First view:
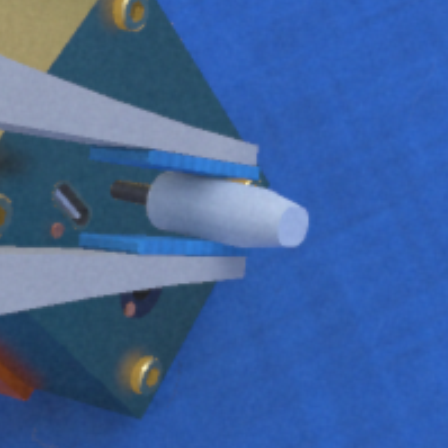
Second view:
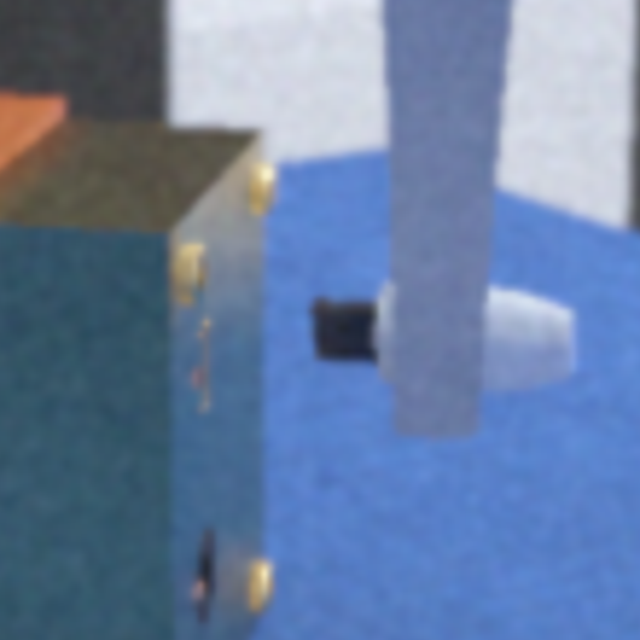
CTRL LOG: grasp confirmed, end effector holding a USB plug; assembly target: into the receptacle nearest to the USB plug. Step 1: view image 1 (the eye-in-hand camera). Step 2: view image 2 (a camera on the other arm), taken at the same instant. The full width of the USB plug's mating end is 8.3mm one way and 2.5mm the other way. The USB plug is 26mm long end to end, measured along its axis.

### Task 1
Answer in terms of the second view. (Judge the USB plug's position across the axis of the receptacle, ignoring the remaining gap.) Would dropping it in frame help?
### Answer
Yes
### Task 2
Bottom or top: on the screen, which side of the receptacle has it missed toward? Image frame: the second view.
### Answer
top
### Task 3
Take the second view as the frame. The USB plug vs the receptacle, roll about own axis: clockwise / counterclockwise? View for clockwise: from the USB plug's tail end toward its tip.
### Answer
Counterclockwise
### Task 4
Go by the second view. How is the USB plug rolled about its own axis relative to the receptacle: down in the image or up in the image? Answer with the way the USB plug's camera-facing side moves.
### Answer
Down
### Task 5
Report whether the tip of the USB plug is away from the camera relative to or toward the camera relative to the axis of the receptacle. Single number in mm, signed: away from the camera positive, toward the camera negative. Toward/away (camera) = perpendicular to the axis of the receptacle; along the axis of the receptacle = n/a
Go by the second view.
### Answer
0.9
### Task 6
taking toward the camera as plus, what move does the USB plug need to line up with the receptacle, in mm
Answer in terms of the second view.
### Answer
+0.9 mm
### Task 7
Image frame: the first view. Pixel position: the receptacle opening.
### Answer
(72, 205)
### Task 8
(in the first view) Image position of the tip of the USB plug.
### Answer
(129, 190)
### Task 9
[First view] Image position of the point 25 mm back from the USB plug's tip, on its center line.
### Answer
(287, 225)
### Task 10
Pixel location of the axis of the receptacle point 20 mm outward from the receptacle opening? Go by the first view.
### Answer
(190, 232)
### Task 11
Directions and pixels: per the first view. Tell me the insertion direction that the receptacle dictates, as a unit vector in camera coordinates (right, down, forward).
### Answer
[-0.93, -0.17, 0.34]
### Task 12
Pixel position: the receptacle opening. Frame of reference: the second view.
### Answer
(205, 366)
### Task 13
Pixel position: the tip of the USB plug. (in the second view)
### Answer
(313, 329)
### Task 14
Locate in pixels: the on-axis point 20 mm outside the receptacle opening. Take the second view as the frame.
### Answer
(402, 379)
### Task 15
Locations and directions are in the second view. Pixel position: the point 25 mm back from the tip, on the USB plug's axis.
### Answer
(562, 345)
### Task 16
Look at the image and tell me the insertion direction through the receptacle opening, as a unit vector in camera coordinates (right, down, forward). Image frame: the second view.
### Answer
[-0.98, -0.07, 0.18]
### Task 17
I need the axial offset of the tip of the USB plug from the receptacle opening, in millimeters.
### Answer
10.6 mm
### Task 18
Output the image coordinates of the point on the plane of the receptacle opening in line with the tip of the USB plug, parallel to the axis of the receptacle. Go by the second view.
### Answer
(210, 323)
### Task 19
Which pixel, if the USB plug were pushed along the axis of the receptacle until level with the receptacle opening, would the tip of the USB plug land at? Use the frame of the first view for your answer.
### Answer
(66, 177)
